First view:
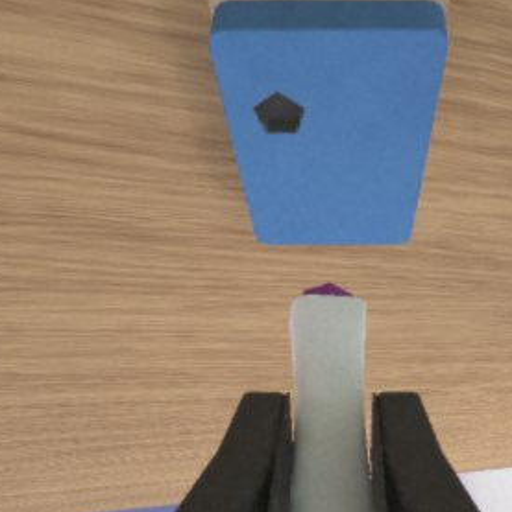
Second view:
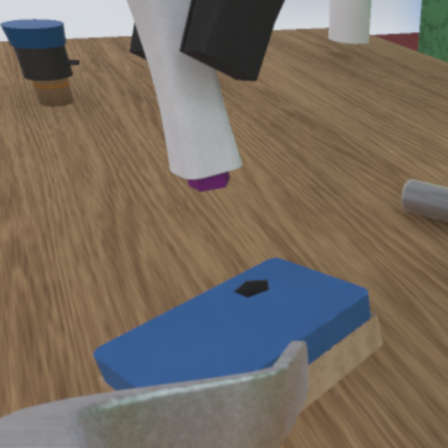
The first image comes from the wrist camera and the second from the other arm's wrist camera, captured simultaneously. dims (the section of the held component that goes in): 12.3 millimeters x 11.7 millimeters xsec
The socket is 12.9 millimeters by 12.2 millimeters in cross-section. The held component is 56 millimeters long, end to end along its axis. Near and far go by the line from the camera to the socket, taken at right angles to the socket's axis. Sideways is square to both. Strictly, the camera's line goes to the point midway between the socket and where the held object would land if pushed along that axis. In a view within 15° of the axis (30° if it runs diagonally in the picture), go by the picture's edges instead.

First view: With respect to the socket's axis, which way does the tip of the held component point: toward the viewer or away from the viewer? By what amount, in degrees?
1° away

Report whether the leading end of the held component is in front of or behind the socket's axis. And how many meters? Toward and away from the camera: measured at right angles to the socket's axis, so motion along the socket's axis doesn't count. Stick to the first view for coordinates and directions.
0.0123 m behind

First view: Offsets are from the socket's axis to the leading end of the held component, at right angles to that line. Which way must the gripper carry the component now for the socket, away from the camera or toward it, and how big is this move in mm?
Toward the camera, 12.3 mm.

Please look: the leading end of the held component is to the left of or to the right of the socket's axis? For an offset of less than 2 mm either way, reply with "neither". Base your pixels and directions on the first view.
right

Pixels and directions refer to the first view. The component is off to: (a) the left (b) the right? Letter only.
b

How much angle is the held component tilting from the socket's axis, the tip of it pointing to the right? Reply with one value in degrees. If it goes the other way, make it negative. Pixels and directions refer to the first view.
-1

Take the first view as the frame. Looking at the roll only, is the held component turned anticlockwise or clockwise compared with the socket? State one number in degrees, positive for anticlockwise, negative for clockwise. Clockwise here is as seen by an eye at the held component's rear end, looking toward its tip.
-9
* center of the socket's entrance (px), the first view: (279, 115)
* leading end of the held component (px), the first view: (326, 296)
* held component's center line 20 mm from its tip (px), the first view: (327, 371)
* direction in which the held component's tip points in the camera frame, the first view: [-0.03, -0.89, 0.45]
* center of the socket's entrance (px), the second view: (252, 287)
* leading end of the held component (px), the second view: (210, 184)
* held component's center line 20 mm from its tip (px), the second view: (194, 117)
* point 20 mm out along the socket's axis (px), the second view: (241, 239)
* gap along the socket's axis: 0.0469 m
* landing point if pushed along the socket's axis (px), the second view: (244, 314)
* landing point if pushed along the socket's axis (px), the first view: (328, 155)

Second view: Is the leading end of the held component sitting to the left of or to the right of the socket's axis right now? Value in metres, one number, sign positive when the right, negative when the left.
-0.0051

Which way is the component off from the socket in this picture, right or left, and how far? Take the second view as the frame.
Left, 5.1 mm
